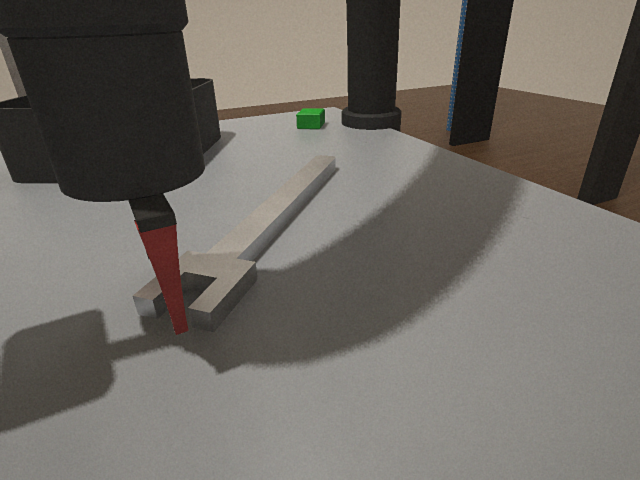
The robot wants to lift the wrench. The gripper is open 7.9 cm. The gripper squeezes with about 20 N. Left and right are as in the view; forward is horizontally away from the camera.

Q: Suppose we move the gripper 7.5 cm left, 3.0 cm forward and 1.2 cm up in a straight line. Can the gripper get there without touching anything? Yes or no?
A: Yes
